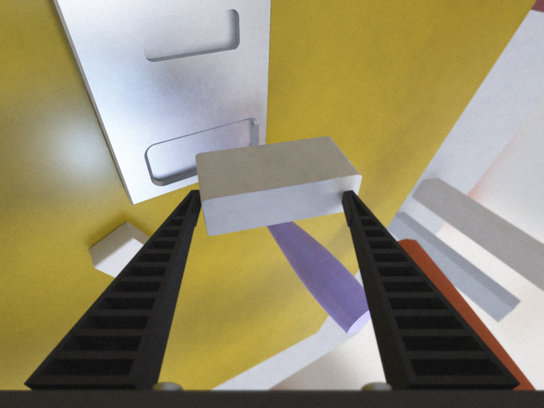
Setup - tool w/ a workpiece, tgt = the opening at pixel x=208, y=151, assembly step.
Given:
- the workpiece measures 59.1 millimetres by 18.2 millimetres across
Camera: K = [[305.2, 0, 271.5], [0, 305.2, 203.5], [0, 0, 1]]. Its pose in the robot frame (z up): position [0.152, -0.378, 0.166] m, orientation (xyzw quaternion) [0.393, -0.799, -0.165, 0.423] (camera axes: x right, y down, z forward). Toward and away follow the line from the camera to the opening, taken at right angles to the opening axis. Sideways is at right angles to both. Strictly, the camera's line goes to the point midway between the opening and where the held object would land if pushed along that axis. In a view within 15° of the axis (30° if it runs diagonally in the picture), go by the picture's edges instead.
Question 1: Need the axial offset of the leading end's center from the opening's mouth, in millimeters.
51.0

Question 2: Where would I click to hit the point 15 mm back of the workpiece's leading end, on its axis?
(275, 182)

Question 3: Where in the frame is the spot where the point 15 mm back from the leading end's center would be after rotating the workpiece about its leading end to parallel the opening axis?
(285, 180)

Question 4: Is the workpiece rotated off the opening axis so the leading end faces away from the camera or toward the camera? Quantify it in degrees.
13 deg away

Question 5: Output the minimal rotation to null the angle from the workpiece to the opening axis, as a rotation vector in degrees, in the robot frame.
[16, -11, 0]

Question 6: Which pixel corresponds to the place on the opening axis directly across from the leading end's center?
(253, 204)

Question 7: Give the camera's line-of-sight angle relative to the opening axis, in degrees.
39

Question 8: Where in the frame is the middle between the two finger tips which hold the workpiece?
(271, 195)

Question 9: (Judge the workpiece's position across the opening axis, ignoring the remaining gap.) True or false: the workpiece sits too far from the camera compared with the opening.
False

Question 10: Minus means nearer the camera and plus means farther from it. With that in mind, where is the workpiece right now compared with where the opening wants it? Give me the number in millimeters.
-15.2 mm

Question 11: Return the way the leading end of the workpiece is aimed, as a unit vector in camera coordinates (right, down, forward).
[-0.25, -0.64, 0.72]

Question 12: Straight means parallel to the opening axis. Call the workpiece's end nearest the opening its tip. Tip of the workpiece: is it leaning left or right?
Right.

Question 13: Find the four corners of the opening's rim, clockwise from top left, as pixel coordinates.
(146, 149), (256, 119), (256, 153), (156, 185)

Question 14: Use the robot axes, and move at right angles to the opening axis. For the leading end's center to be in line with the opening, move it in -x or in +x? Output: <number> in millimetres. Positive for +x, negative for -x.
-17.0

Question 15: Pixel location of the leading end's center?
(266, 162)

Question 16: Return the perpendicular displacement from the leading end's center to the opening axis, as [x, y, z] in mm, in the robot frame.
[-17.0, 16.0, 0.0]

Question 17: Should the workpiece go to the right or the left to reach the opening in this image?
The left

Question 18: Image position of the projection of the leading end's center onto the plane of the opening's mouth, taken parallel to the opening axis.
(215, 113)
